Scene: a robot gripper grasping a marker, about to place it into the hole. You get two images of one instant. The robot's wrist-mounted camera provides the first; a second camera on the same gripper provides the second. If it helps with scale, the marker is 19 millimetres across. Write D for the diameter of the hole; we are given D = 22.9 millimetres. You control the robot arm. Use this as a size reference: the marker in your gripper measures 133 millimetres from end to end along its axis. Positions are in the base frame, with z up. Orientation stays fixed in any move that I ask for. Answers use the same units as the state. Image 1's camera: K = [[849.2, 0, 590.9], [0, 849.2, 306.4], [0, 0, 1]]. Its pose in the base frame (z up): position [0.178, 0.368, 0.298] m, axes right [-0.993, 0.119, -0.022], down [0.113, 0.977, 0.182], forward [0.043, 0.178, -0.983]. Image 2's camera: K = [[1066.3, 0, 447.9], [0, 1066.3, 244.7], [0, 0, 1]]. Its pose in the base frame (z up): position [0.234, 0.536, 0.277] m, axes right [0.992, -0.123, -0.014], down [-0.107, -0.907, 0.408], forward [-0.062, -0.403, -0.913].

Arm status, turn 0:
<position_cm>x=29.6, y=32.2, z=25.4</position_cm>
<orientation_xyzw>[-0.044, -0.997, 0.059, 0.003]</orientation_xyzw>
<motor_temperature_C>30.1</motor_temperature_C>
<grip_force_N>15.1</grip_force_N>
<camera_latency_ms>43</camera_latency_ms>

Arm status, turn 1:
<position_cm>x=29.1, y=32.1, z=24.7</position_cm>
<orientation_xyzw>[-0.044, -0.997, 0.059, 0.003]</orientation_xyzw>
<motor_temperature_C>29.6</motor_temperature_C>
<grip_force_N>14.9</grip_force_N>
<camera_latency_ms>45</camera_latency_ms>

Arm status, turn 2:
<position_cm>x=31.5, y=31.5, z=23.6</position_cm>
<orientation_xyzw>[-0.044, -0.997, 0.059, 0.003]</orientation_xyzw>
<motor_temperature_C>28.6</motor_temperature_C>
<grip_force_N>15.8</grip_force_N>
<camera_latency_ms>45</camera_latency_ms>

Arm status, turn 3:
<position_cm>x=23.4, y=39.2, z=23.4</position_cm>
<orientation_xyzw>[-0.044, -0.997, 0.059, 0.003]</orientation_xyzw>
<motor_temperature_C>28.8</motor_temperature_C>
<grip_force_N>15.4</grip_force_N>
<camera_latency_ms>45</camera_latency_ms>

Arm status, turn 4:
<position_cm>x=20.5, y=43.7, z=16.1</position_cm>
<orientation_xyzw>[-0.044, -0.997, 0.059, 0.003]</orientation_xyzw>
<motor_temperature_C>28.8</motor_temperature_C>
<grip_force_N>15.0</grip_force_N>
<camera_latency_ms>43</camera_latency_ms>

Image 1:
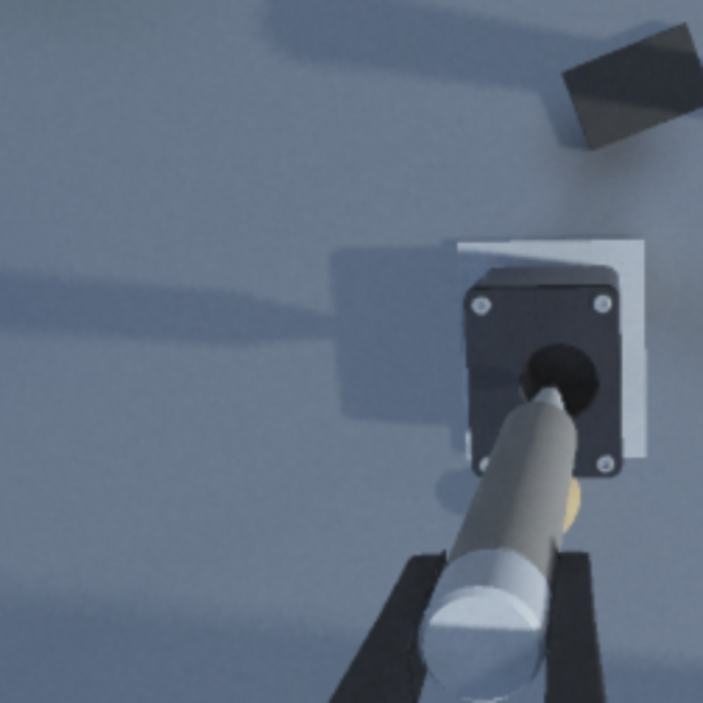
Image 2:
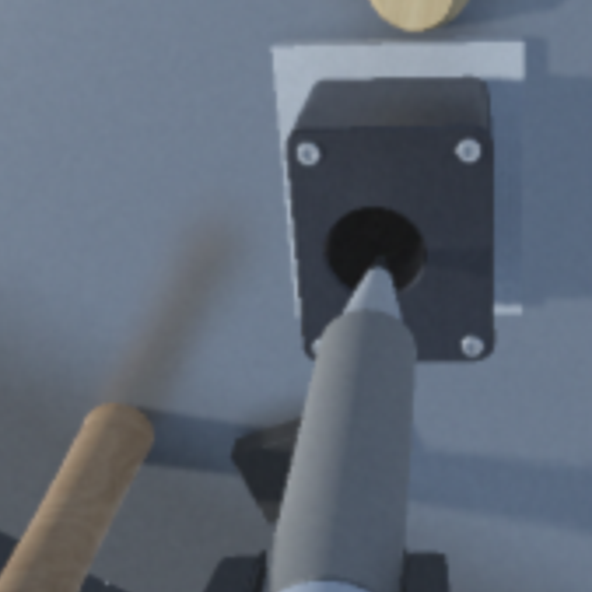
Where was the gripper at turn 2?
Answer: x=31.5, y=31.5, z=23.6
